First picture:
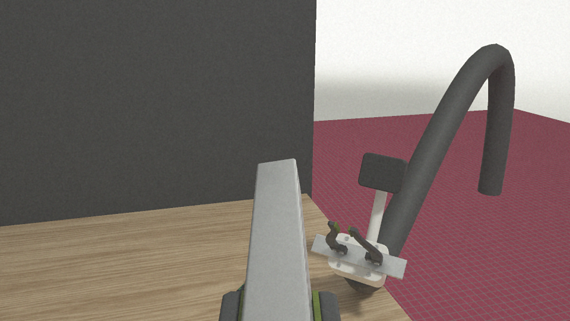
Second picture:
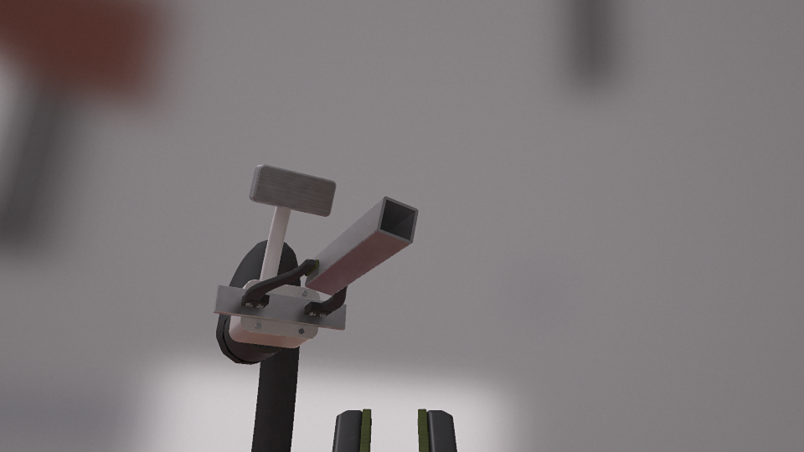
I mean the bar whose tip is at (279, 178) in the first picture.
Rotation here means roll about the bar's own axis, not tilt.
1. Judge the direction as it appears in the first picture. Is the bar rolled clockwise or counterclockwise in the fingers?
counterclockwise
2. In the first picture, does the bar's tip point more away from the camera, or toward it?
away
